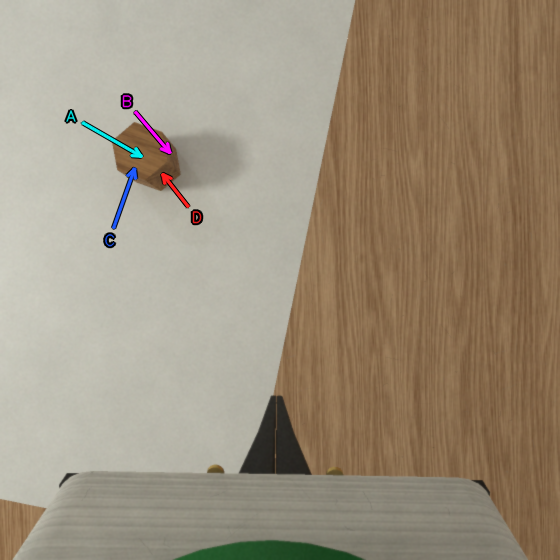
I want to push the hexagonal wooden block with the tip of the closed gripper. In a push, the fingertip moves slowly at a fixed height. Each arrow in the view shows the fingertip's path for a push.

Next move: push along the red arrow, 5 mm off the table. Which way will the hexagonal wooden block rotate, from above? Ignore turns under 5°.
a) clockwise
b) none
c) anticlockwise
b
